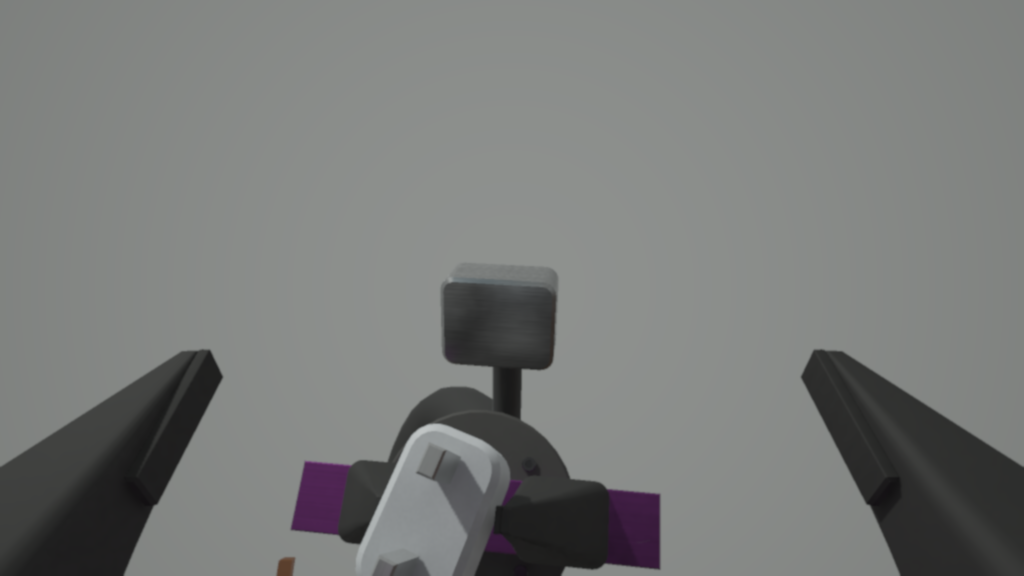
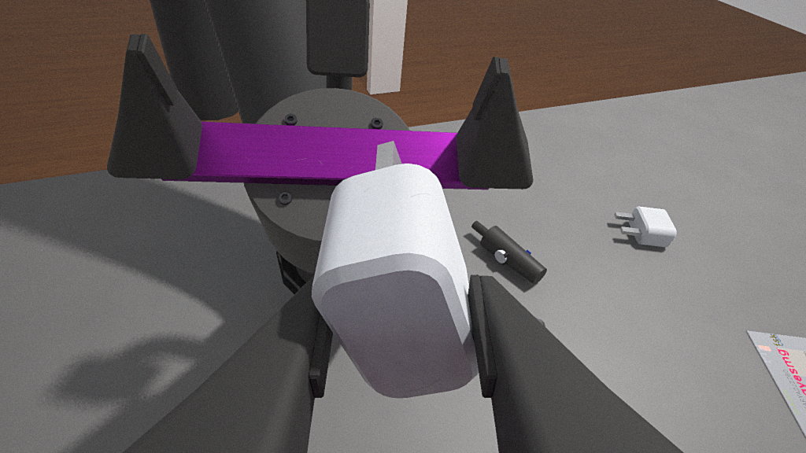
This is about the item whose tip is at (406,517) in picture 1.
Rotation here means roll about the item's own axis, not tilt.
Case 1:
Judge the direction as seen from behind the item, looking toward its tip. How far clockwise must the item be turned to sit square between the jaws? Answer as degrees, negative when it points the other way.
+17
